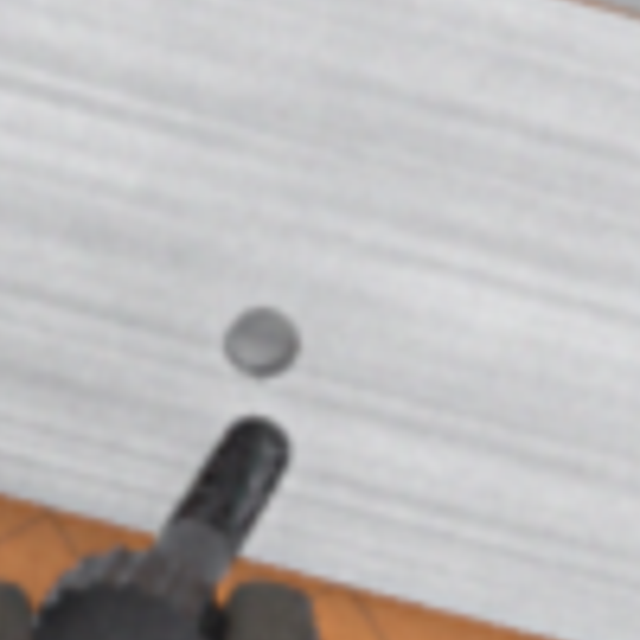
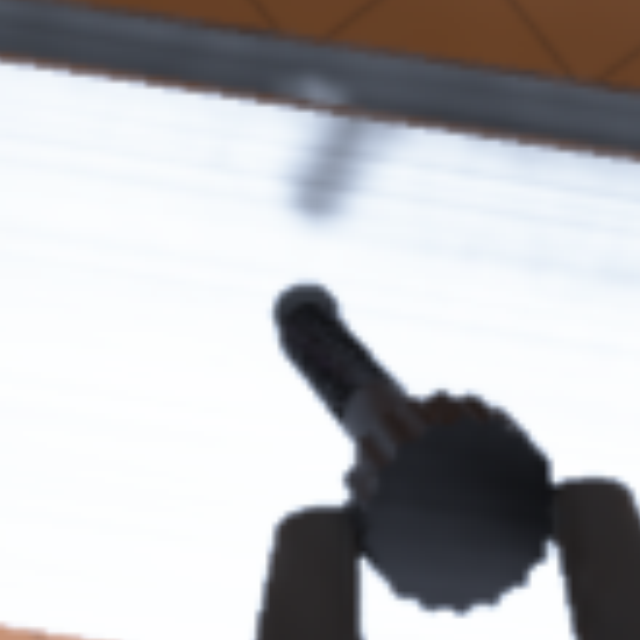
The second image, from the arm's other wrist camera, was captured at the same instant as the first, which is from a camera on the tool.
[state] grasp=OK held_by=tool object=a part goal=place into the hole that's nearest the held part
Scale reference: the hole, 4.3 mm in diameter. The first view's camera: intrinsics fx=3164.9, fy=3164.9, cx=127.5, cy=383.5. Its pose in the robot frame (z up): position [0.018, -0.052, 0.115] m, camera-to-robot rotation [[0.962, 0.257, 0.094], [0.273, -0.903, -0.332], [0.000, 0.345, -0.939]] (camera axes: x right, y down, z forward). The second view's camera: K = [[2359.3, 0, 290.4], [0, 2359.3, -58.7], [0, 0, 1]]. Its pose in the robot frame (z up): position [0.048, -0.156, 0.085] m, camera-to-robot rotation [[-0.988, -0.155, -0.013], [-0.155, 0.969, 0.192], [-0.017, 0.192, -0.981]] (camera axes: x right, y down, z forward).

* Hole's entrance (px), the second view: (306, 314)
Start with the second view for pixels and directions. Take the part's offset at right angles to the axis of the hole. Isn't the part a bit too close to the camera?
Yes
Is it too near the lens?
Yes
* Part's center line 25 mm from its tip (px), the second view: (442, 492)
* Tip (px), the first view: (257, 447)
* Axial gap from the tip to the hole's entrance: 10 mm
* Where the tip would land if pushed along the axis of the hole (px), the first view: (250, 383)
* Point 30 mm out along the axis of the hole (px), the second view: (299, 527)
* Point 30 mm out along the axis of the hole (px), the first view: (287, 555)
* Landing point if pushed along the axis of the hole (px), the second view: (311, 276)
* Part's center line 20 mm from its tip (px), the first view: (163, 602)
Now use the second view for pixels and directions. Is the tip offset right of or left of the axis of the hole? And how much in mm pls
0 mm
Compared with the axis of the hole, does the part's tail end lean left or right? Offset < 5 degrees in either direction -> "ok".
Right
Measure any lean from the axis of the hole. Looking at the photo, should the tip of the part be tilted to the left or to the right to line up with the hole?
To the right.
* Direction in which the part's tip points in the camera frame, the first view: [0.26, -0.35, 0.90]
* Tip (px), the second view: (309, 333)
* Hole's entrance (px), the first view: (262, 343)
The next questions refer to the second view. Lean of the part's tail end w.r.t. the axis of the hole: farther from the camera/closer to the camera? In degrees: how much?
Closer, 3 degrees
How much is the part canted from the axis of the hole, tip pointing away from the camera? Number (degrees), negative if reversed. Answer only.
+3
